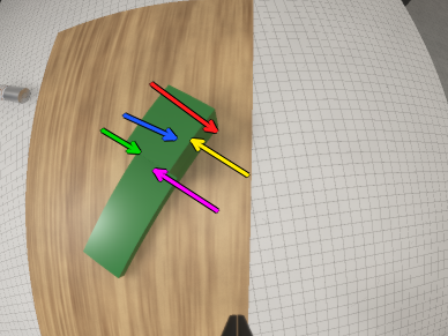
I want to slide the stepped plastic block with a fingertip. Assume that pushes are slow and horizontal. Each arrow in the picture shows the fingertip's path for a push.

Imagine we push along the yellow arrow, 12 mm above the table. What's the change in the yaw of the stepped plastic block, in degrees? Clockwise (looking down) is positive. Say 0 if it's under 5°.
-7
